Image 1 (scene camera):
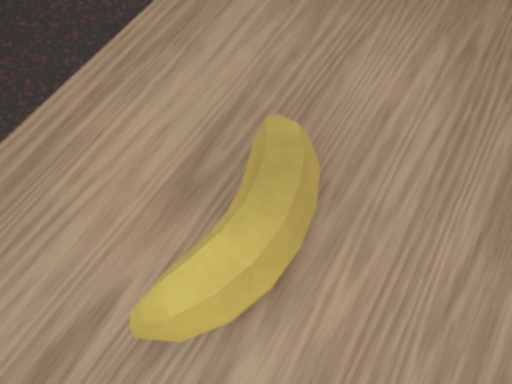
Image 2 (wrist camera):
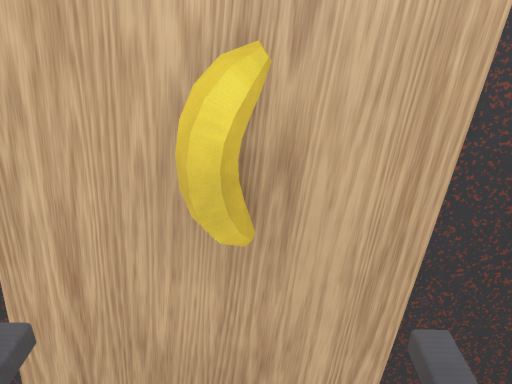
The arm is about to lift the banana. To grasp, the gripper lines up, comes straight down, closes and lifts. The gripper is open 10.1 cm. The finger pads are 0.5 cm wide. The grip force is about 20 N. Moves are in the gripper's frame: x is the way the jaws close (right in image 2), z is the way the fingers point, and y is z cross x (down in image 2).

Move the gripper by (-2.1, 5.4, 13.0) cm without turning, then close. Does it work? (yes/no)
no

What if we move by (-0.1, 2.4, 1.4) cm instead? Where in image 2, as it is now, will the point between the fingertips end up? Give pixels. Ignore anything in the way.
(224, 357)
